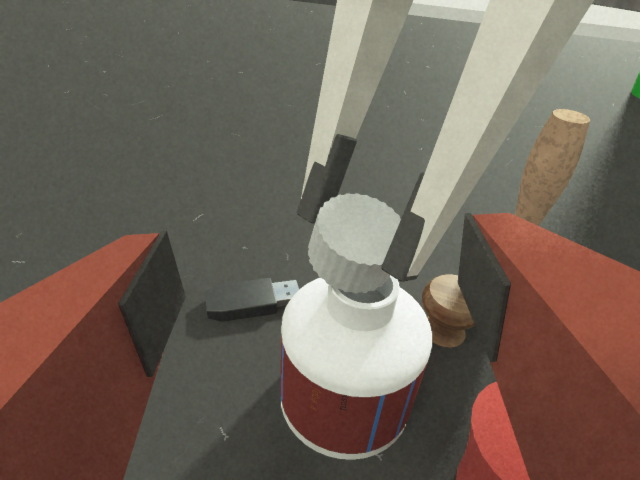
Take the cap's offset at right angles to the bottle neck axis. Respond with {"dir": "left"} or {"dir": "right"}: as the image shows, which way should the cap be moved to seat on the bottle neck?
{"dir": "right"}
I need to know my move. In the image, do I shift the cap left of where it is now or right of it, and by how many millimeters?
Right of it, 5.4 mm
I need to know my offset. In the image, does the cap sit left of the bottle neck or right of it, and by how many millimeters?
Left of it, 5.4 mm
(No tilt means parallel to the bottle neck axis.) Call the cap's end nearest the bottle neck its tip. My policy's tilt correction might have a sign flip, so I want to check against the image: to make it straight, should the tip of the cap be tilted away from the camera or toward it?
The tip should be tilted toward the camera.
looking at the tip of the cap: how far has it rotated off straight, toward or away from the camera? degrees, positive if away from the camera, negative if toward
+11°
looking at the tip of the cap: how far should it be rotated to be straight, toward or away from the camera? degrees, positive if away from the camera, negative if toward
-11°
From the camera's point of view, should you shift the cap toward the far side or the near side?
The near side
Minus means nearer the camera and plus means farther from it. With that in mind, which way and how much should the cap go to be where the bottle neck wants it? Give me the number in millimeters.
-4.9 mm
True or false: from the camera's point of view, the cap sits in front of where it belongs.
False
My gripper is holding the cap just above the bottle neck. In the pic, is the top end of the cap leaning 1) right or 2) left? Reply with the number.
1
